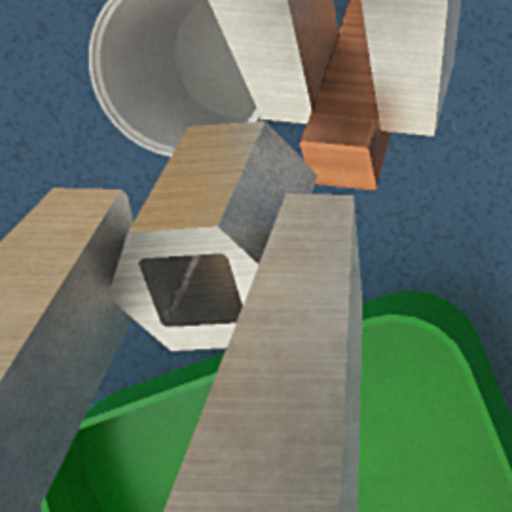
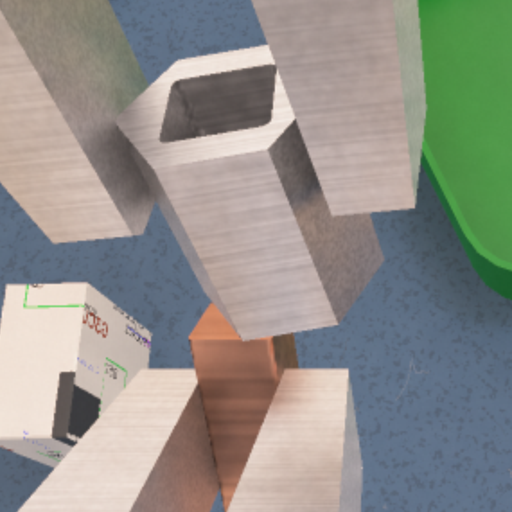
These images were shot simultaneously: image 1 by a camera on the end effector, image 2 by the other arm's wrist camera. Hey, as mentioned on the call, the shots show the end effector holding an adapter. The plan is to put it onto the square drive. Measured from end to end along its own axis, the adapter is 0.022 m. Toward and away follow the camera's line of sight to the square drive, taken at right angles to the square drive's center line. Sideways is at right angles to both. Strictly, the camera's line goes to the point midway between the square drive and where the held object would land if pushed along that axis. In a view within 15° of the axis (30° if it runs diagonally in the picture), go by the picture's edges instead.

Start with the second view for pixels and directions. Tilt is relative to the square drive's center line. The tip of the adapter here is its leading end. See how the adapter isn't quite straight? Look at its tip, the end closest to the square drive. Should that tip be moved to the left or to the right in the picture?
Left
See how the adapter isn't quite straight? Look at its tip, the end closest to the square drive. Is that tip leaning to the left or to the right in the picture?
Right
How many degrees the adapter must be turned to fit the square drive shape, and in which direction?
6° clockwise
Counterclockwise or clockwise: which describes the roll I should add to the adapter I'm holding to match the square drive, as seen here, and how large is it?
Clockwise, 6°.
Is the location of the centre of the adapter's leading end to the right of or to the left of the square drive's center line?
Right
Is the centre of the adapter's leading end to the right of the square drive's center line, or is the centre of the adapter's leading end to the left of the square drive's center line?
Right
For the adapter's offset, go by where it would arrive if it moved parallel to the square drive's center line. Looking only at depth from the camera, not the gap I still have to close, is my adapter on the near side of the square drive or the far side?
It's on the near side.
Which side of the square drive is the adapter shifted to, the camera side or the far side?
The camera side, 9.6 mm.
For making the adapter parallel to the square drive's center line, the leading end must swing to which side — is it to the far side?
No
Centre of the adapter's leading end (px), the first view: (243, 179)
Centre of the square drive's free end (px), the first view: (338, 166)
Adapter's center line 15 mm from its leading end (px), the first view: (211, 251)
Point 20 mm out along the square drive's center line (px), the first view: (299, 290)
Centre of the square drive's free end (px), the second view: (240, 319)
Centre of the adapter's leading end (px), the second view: (295, 277)
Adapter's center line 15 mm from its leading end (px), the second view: (247, 165)
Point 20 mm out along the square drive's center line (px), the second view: (211, 154)
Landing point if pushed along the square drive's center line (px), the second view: (305, 350)
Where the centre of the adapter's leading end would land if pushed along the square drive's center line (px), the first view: (263, 126)
